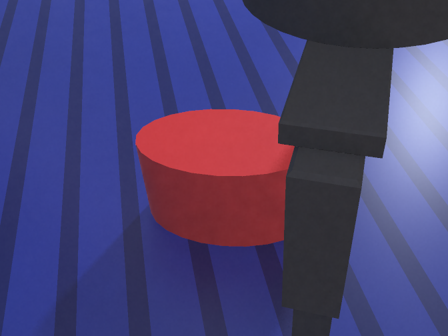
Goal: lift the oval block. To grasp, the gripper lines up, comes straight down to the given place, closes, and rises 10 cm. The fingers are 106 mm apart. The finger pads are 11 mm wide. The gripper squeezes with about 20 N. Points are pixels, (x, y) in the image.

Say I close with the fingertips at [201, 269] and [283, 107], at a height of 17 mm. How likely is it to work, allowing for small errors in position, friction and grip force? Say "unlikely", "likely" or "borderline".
likely
